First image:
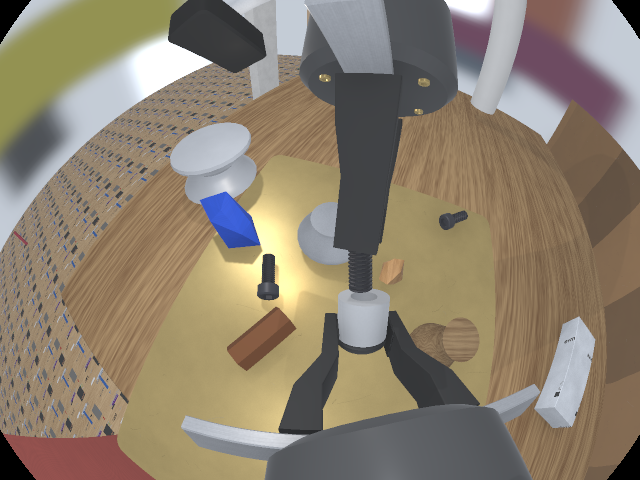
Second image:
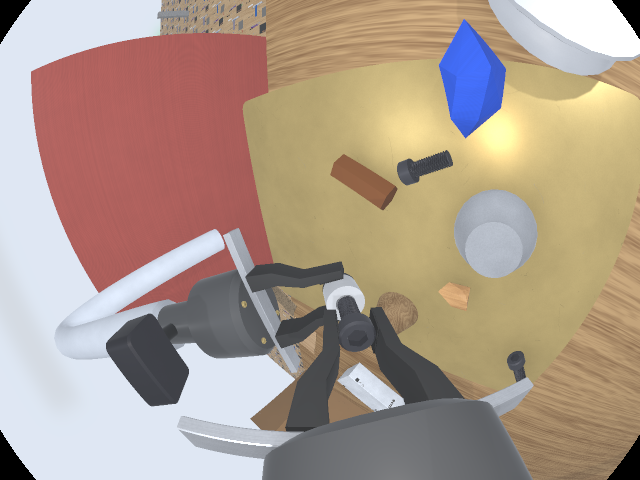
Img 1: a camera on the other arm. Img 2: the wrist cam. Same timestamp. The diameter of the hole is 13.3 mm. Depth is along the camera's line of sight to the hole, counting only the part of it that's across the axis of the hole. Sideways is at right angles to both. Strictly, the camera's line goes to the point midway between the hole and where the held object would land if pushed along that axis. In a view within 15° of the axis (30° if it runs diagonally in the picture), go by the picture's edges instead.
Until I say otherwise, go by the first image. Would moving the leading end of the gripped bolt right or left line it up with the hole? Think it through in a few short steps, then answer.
Tip at (360, 288), hole at (364, 296)
Gap along the axis ≈ 4.0 mm
Pushed straight in, it lands at (360, 296)
Its miss has a component of 3.9 px left
Scale that way ≈ 2.02 px/mm
Offset = 3.9 / 2.02 = 1.9 mm
Answer: right
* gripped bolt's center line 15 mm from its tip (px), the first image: (360, 258)
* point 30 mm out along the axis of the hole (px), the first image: (366, 235)
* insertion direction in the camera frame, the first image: [0.00, 0.99, 0.11]
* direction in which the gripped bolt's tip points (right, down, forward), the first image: [0.05, 0.99, 0.15]
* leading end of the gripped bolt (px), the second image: (346, 304)
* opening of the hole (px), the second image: (345, 303)
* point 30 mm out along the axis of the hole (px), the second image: (356, 328)
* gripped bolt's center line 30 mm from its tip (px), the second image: (354, 328)
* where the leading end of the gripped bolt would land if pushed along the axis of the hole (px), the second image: (345, 301)
